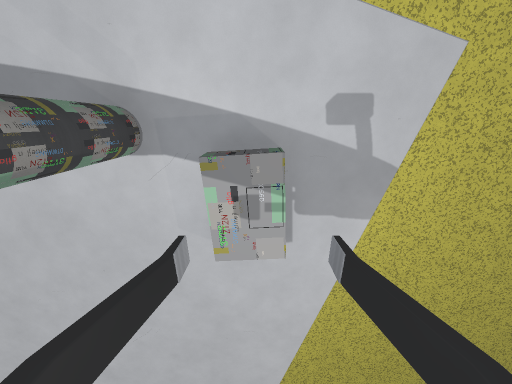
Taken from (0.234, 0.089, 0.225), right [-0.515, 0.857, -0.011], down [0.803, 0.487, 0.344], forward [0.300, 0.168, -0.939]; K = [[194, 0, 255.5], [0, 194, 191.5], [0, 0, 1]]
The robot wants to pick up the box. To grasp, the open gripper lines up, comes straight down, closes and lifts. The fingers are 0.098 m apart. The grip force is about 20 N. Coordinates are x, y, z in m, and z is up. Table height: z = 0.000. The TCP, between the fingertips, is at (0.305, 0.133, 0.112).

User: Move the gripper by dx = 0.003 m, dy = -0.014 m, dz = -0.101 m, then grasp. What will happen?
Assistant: It's held firmly, and lifts cleanly.

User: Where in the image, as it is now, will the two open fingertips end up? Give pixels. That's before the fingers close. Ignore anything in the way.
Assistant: (205, 192) and (288, 192)

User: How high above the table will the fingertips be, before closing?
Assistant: 0.011 m

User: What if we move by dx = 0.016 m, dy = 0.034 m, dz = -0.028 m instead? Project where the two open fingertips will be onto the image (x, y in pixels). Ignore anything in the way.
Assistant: (226, 259) and (337, 259)

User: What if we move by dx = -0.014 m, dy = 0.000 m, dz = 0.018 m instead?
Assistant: (187, 250) and (355, 250)

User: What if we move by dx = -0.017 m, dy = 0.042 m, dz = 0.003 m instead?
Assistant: (252, 260) and (396, 260)

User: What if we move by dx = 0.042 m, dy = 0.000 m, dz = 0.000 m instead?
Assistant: (165, 288) and (294, 288)

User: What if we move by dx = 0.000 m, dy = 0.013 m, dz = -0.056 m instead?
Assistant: (219, 219) and (320, 219)

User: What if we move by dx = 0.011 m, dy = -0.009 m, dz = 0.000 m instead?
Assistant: (169, 254) and (309, 254)

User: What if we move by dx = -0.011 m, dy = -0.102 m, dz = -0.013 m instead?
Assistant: (58, 156) and (208, 155)

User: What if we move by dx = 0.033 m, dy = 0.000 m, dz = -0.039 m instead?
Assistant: (187, 248) and (293, 248)
